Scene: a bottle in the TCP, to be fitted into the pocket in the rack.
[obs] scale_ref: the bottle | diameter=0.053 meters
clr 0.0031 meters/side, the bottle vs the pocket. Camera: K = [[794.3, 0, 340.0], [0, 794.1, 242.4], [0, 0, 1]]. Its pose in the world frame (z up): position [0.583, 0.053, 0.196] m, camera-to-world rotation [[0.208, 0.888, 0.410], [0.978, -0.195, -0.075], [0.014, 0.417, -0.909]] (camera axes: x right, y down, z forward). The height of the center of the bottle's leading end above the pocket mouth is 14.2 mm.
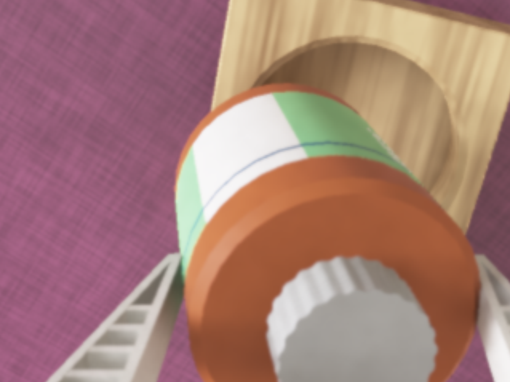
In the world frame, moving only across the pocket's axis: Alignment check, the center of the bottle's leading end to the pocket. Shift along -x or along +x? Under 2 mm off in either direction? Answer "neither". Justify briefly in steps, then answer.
Move right ≈ 17.3 mm, along [0.26, 0.97, 0.00]
Move to the far side ≈ -4.0 mm, along [0.97, -0.26, 0.00]
x: 17.3 × 0.26 + -4.0 × 0.97 = 0.6 mm
Answer: neither

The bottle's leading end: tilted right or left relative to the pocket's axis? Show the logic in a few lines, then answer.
Leading end at (282, 185)
50 mm back along its center line: (320, 273)
If it were straight, that would be at (268, 275)
The difference has a component of 51.7 px right
At about 5.11 px/mm, that's 51.7 / 5.11 = 10.1 mm
Its back end leans asin(10.1 / 50) = 12° that way, so its leading end points left
Answer: left

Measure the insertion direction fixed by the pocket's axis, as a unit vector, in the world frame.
[0.00, 0.00, -1.00]

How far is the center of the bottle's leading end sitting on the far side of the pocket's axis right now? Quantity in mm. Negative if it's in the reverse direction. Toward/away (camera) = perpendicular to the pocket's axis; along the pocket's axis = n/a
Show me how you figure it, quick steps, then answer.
Leading end at (282, 185), pocket at (349, 155)
Gap along the axis ≈ 14.2 mm
Pushed straight in, it lands at (284, 166)
Its miss has a component of 14.3 px to the far side
Scale that way ≈ 3.55 px/mm
Offset = 14.3 / 3.55 = 4.0 mm
Answer: 4.0

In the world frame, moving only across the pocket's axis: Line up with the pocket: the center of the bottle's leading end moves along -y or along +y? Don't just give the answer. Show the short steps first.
Move right ≈ 17.3 mm, along [0.26, 0.97, 0.00]
Move to the far side ≈ -4.0 mm, along [0.97, -0.26, 0.00]
y: 17.3 × 0.97 + -4.0 × -0.26 = 17.8 mm
Answer: +y

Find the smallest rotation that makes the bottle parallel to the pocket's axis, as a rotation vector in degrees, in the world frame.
[11, -3, 0]

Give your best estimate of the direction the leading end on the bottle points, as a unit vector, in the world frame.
[-0.05, -0.20, -0.98]

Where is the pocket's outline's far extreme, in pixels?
(344, 254)

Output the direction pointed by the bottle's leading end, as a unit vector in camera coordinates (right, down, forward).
[-0.22, -0.41, 0.89]

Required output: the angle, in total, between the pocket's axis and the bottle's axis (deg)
12°
